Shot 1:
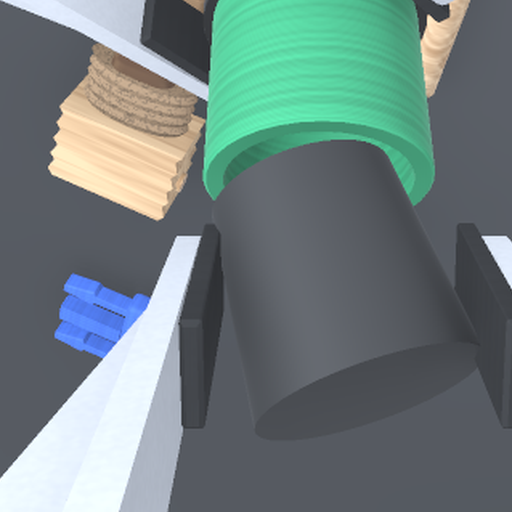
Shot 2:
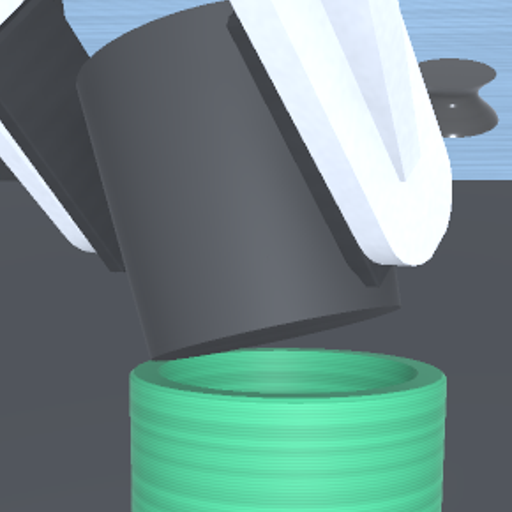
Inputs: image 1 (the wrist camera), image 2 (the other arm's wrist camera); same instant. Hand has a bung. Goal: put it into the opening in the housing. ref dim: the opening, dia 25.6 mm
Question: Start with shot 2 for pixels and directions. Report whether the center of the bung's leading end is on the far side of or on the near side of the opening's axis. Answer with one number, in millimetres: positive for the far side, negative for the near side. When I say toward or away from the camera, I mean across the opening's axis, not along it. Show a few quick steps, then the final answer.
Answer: Shot 2: leading end at (275, 334), opening at (286, 369)
Shot 1: leading end at (302, 192), opening at (318, 183)
Let g be the gap along the axis, d the offset away from shot 2's camera, and s the offset to the right in shot 2
s ≈ -1.1 mm
In shot 2 it looks 3.2 mm out along the axis: 0.99 g + 0.16 d = 3.2
In shot 1 it looks -2.1 mm across the axis (right is positive): 0.58 d - 0.81 s = -2.1
Solving: g = 4.1 mm, d = -5.2 mm
So: -5.2
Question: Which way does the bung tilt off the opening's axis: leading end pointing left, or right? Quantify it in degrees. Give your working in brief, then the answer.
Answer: Leading end at (275, 334)
20 mm back along its center line: (231, 124)
If it were straight, that would be at (277, 111)
The difference has a component of 47.4 px left
At about 10.98 px/mm, that's 47.4 / 10.98 = 4.3 mm
Its rear end leans asin(4.3 / 20) = 12° that way, so its leading end points right
So: 12° right
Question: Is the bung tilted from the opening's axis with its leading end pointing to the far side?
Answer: No
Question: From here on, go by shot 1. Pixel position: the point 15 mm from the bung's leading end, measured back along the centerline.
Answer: (339, 302)
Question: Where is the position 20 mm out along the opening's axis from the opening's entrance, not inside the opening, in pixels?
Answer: (322, 329)
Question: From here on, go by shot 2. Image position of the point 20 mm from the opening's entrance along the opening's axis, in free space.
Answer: (288, 161)
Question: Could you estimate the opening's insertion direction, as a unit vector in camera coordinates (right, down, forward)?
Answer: [0.00, 0.98, 0.18]
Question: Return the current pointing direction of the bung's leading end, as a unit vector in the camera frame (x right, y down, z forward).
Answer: [0.21, 0.98, -0.02]
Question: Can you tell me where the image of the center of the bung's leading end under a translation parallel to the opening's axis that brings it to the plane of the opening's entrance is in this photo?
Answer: (274, 377)
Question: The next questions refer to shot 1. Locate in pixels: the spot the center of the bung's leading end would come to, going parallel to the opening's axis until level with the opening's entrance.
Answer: (302, 165)
